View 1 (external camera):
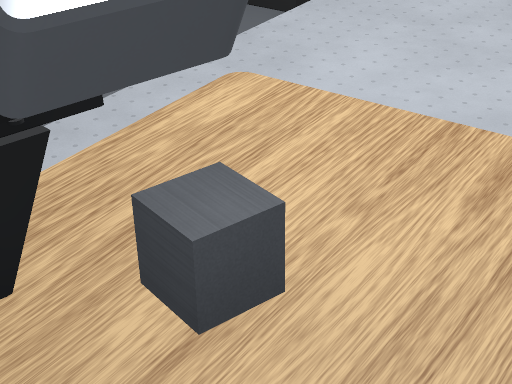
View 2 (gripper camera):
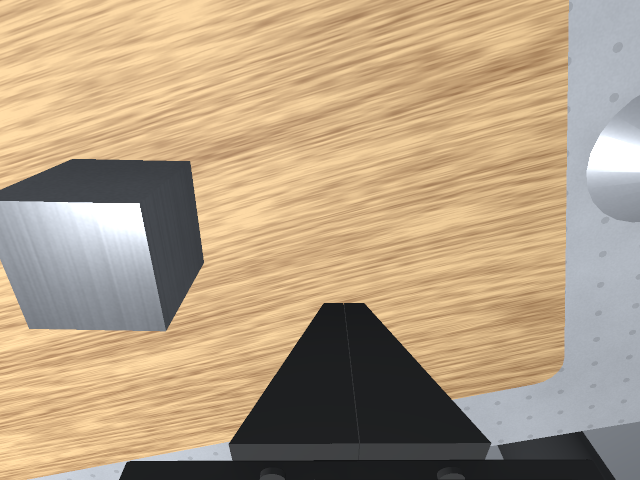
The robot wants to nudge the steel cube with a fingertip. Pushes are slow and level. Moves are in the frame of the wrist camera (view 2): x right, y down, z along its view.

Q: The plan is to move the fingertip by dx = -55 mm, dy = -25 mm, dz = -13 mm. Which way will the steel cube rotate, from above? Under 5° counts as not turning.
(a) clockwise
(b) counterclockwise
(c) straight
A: c
